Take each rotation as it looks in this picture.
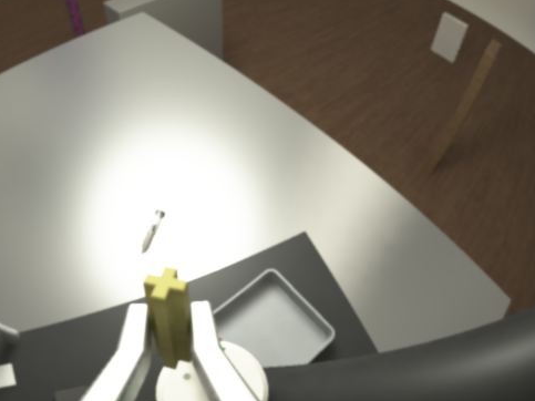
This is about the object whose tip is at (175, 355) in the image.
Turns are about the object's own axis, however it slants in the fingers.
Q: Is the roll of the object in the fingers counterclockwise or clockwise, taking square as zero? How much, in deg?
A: clockwise, 17 degrees
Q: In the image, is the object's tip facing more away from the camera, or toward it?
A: away
